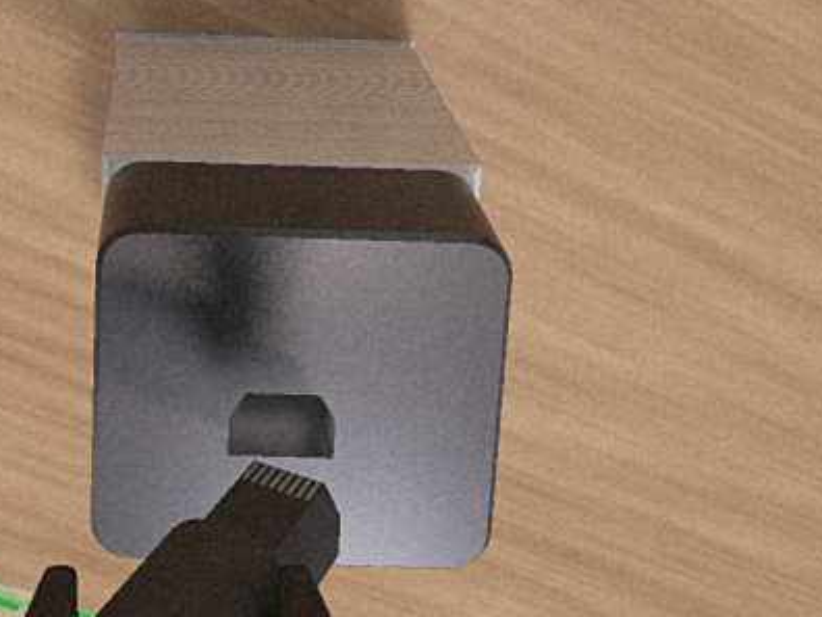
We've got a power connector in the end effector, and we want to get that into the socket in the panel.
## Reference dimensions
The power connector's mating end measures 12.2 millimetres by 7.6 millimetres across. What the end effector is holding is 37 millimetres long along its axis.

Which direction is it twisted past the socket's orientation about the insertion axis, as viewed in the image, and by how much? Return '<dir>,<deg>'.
counterclockwise,2
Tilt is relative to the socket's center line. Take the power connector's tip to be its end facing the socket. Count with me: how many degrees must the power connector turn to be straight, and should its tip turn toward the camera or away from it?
7 degrees, toward the camera.
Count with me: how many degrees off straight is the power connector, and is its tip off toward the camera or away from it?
7 degrees, away from the camera.
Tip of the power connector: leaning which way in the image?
Right
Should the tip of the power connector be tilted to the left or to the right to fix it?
The tip should be tilted to the left.
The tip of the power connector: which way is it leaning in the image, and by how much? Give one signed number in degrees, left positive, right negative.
-29°
